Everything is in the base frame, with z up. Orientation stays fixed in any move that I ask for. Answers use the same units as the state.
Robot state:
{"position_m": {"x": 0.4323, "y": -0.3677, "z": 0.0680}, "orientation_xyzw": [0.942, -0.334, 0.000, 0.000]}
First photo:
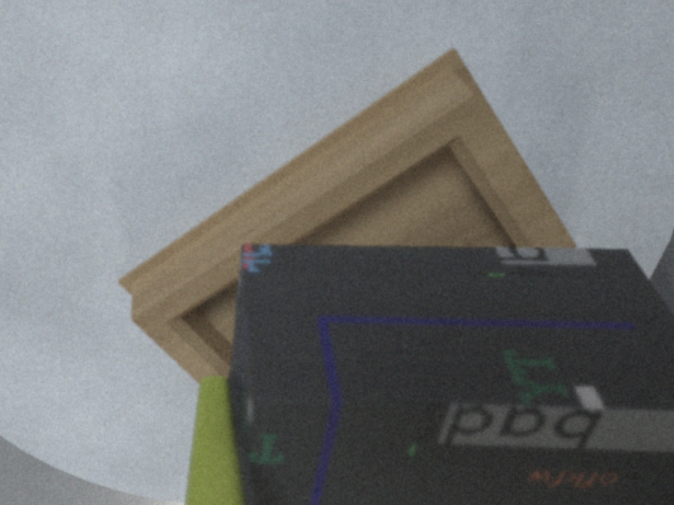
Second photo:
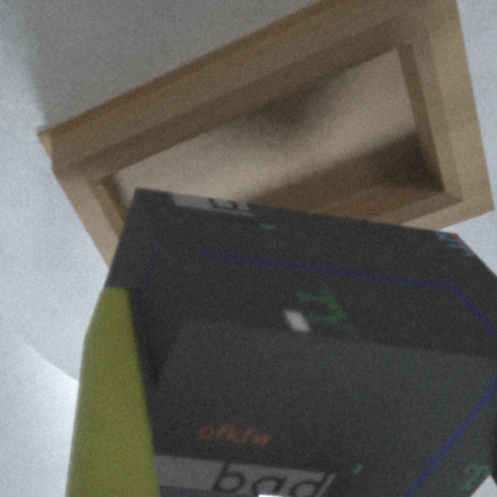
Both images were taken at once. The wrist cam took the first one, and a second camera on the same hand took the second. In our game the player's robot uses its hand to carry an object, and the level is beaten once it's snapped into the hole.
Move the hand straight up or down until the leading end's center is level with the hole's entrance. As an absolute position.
{"x": 0.4323, "y": -0.3677, "z": 0.0497}
